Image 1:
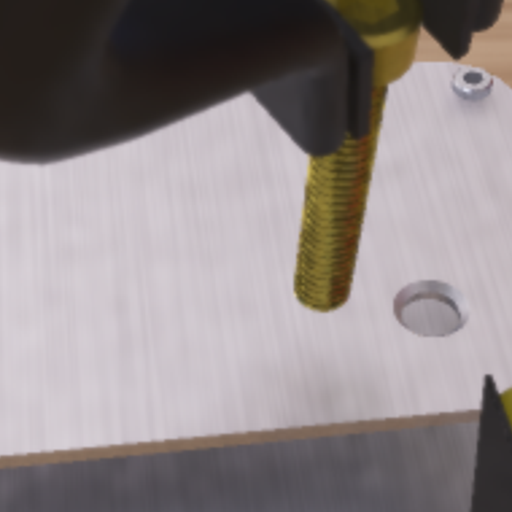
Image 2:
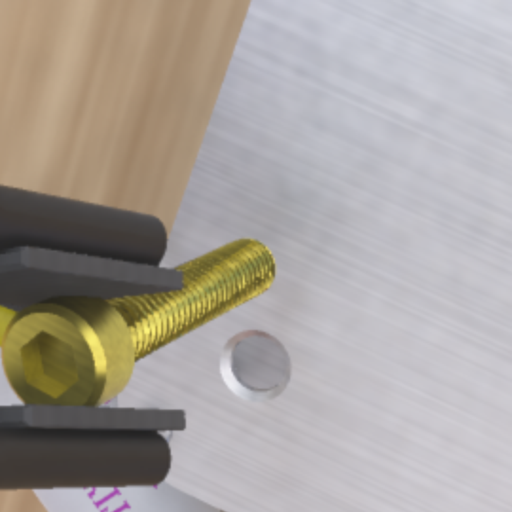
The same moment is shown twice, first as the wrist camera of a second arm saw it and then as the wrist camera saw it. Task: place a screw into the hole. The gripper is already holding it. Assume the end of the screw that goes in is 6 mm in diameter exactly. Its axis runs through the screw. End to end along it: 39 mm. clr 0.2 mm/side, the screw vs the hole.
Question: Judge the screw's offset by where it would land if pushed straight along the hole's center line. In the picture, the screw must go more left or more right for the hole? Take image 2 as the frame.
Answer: More left
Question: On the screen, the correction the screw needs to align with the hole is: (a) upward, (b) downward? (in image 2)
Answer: (b) downward
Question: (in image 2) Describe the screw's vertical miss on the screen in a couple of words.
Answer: Too far up
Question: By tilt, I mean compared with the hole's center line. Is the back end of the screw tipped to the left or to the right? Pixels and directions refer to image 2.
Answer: left
